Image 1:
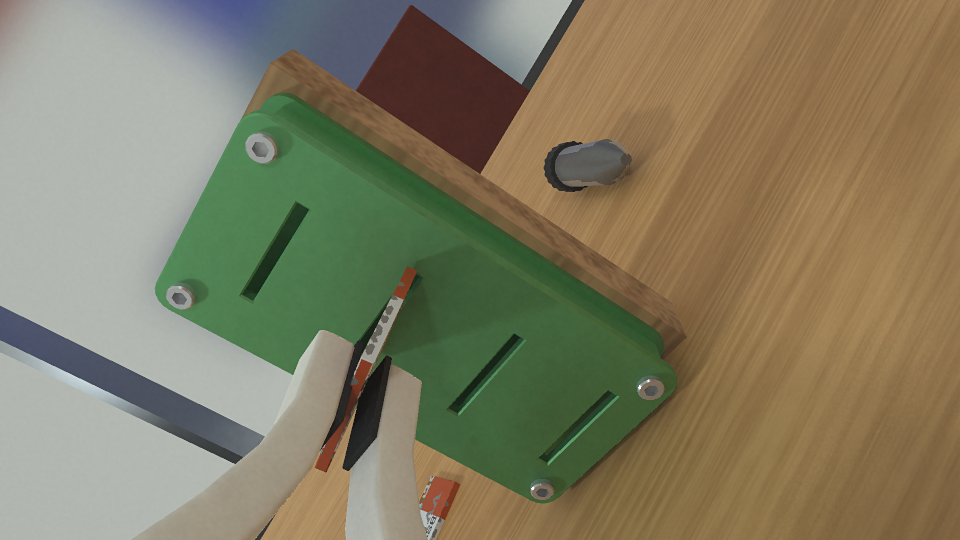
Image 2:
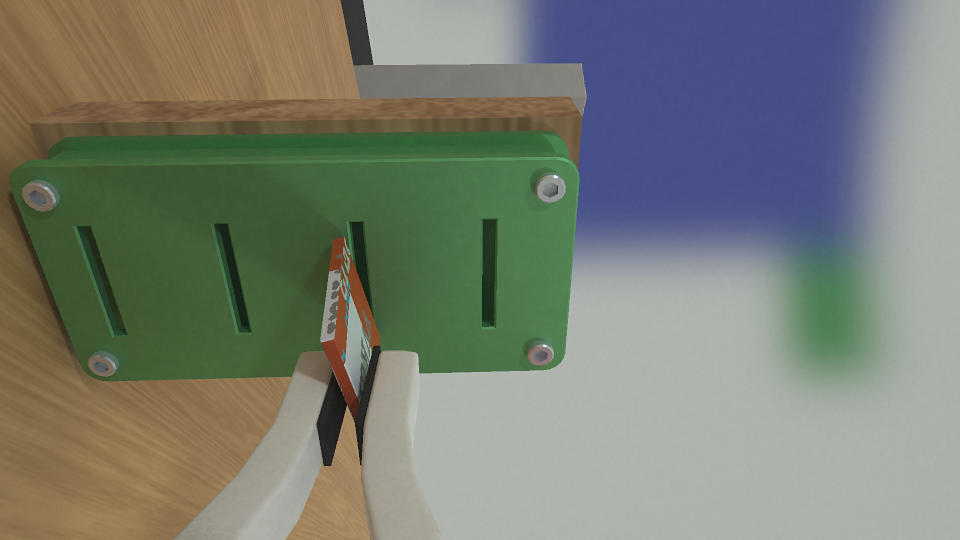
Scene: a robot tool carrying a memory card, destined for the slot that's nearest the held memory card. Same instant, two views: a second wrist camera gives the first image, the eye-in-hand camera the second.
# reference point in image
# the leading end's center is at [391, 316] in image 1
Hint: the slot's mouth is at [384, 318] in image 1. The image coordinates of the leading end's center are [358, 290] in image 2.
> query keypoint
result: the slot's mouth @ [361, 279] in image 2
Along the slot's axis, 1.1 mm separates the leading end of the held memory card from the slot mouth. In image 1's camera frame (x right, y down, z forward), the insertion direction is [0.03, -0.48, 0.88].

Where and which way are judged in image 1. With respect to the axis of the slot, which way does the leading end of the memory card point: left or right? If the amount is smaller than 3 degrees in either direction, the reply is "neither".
Right

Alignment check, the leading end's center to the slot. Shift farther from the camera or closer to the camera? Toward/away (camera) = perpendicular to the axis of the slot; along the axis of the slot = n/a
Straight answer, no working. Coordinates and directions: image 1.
Farther

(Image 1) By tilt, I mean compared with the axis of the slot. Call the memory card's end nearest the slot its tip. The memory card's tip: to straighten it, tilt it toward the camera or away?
Toward, by 1.8°.

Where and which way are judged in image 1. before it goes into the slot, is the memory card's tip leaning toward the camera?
no

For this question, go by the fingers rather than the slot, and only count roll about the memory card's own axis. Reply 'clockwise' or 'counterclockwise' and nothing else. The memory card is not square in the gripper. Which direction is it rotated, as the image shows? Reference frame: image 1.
counterclockwise

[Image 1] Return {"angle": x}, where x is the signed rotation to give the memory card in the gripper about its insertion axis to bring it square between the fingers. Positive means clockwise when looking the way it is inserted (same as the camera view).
{"angle": 11.5}

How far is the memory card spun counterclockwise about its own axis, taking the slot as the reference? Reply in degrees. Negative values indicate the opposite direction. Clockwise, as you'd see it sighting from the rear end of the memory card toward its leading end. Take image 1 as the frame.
11.5

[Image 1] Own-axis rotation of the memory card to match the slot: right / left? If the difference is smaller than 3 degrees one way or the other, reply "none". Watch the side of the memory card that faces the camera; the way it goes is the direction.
Right
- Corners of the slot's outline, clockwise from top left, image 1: [411, 272], [421, 278], [359, 361], [349, 355]
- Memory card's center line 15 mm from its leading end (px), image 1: [371, 358]
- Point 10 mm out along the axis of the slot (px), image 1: [375, 347]
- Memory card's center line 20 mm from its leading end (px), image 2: [355, 353]
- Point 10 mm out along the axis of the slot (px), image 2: [354, 307]
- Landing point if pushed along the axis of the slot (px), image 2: [358, 287]
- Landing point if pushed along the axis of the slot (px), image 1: [392, 313]
